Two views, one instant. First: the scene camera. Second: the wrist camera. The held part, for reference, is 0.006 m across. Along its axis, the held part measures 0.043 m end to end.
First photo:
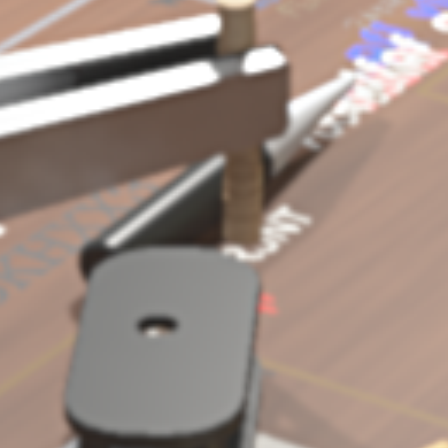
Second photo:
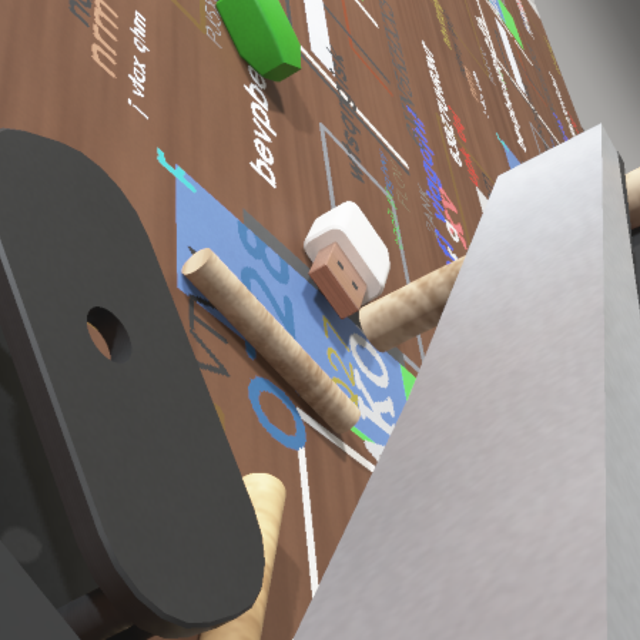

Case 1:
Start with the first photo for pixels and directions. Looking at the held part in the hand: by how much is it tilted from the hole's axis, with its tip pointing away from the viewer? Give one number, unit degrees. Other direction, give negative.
2

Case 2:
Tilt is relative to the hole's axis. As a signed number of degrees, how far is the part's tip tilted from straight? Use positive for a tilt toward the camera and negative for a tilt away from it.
-2°

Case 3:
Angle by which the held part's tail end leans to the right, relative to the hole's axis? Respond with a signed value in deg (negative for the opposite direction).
-1

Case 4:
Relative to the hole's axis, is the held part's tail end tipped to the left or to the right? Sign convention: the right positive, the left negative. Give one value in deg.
-1

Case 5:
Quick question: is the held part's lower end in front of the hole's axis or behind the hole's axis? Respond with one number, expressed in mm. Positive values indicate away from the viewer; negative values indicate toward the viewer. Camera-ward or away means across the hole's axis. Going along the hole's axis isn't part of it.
-11.3
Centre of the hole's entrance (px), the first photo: [157, 325]
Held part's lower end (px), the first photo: [245, 236]
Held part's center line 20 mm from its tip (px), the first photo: [240, 128]
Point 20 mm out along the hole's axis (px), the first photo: [154, 220]
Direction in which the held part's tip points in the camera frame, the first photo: [-0.02, 0.85, 0.53]
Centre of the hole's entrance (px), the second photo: [109, 334]
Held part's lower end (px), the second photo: [373, 329]
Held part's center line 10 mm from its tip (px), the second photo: [444, 294]
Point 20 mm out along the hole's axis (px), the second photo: [256, 252]
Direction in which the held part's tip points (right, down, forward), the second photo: [-0.88, 0.44, 0.18]
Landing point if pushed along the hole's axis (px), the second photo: [216, 414]
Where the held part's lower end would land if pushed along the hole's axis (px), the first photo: [247, 357]

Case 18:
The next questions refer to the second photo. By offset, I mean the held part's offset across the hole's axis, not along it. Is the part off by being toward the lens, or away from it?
Away from the lens, 11.9 mm.

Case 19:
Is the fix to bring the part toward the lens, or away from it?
Toward the lens, 11.9 mm.
